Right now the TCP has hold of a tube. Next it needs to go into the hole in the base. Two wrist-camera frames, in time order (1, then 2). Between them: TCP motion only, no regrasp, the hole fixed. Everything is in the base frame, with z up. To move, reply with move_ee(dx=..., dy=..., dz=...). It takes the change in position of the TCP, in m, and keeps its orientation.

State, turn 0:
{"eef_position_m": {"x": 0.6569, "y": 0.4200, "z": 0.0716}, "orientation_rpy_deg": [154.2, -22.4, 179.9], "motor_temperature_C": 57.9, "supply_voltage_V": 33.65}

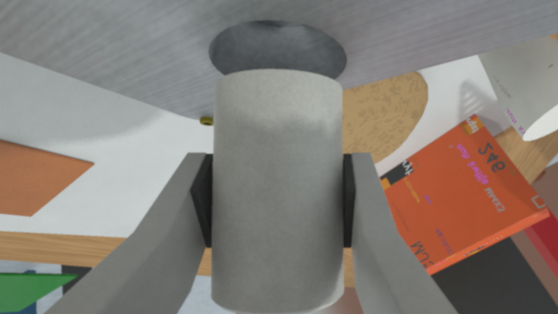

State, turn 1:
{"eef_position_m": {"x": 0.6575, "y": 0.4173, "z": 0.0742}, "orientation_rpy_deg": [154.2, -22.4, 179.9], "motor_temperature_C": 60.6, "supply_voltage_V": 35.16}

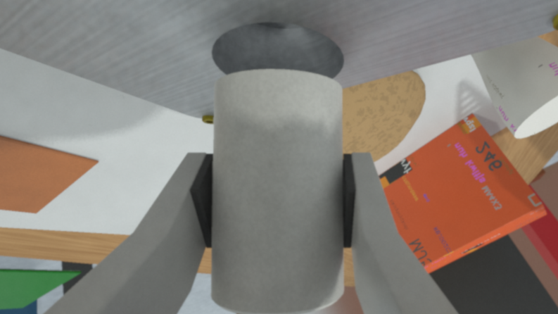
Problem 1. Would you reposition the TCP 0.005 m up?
move_ee(dx=0.0000, dy=0.0000, dz=0.0050)
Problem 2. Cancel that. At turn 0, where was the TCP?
{"x": 0.6569, "y": 0.4200, "z": 0.0716}
